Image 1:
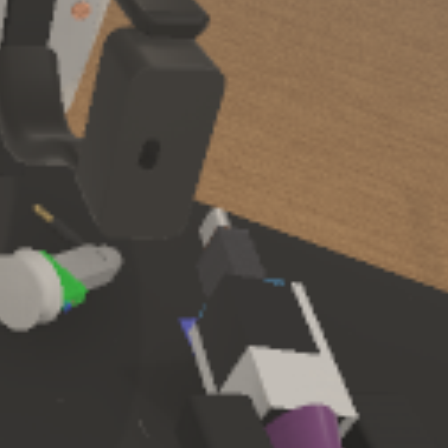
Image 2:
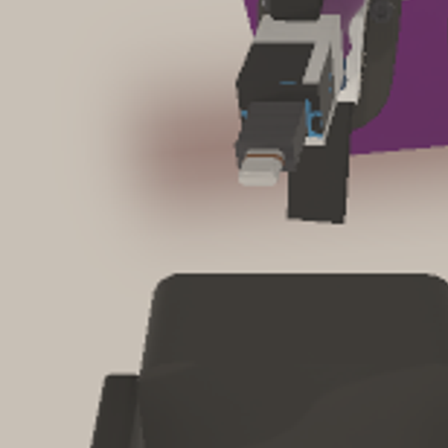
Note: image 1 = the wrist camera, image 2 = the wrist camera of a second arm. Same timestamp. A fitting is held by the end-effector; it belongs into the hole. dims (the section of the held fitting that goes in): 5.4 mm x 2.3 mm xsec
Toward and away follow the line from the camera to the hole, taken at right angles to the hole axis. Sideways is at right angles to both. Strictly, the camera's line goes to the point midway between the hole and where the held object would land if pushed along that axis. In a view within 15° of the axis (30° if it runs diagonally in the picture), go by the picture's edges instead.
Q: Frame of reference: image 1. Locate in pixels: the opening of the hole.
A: [149, 155]

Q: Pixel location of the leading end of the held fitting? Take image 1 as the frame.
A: [212, 221]

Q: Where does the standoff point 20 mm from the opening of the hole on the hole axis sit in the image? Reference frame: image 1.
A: [190, 223]

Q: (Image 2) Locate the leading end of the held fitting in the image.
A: [257, 179]

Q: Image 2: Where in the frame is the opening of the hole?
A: [299, 314]

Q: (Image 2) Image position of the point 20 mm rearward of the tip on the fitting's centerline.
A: [285, 100]

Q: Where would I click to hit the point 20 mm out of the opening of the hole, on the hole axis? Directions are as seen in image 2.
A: [300, 219]

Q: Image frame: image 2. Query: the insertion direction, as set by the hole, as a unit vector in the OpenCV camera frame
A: [0.00, 0.67, -0.75]

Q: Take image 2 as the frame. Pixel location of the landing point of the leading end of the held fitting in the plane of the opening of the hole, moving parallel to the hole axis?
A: [249, 306]

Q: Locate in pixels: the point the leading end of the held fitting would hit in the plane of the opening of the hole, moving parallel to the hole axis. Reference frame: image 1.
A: [150, 125]

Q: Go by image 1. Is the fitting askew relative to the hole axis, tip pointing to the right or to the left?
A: right

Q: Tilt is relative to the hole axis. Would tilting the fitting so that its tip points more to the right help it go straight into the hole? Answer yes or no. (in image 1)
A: no

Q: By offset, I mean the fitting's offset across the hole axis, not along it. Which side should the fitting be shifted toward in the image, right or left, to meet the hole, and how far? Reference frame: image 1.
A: Left, 2.6 mm

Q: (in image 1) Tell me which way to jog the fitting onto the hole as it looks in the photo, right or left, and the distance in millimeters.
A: Left, 2.6 millimeters

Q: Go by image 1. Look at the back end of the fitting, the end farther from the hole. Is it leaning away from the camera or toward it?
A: Away

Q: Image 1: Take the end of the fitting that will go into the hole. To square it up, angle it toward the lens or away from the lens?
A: Away from the lens

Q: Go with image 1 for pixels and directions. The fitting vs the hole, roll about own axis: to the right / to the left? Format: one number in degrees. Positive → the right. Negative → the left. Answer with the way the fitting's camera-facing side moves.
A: +5

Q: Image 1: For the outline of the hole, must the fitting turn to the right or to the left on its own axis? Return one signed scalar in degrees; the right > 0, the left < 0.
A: -5

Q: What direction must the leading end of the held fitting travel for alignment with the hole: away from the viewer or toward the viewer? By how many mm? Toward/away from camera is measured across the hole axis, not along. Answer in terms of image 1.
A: 5.2 mm away

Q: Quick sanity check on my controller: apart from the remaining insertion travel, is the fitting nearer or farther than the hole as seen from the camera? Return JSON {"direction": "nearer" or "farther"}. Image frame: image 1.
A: {"direction": "nearer"}

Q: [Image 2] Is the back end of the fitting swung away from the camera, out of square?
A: No

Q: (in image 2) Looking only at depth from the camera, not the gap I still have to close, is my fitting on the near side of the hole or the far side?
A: It's on the near side.

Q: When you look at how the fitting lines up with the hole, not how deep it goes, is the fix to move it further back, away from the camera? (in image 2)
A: Yes

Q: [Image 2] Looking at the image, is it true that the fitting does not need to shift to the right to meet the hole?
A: No

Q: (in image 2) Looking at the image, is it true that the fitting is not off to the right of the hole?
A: Yes
